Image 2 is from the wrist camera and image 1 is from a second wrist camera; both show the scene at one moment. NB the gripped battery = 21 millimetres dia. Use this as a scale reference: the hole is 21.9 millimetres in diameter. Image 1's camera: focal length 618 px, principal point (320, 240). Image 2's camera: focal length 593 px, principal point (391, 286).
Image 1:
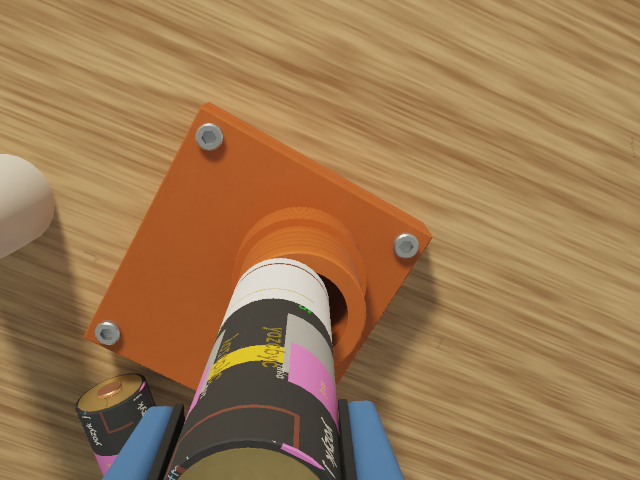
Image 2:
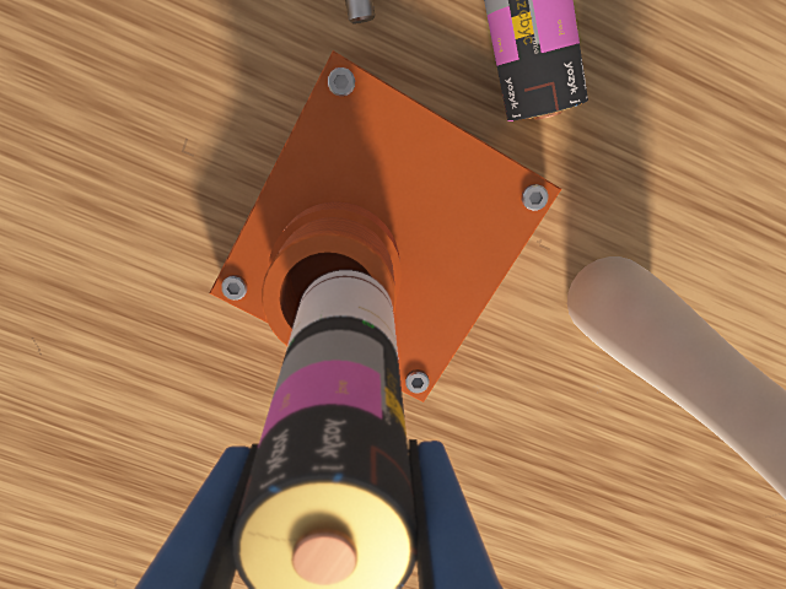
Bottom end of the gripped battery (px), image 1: (280, 304)
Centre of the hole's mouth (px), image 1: (298, 316)
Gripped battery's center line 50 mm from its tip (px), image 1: (263, 427)
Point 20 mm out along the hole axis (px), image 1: (297, 359)
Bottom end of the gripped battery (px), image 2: (346, 314)
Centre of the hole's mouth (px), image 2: (328, 299)
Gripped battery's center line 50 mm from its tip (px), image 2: (334, 447)
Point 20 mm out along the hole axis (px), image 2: (321, 332)
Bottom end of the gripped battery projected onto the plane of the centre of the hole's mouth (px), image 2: (346, 313)
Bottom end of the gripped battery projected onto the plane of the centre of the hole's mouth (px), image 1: (281, 302)

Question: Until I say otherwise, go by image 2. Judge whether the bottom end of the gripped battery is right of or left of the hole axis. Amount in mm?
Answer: Right, 4 mm

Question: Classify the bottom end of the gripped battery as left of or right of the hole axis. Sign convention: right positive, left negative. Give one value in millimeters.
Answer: 4

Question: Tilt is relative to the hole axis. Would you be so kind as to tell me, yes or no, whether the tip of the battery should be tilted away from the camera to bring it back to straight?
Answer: Yes

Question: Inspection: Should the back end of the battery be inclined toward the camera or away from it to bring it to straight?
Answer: The back end should be inclined 3° toward the camera.

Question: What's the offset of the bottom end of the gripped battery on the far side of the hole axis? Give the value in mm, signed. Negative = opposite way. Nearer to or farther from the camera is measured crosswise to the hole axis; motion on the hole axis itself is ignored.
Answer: 2

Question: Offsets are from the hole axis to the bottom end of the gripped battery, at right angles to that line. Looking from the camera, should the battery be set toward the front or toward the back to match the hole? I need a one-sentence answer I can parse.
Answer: It should be set toward the front.

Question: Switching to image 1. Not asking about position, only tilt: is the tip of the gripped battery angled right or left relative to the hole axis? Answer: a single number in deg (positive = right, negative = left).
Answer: 1
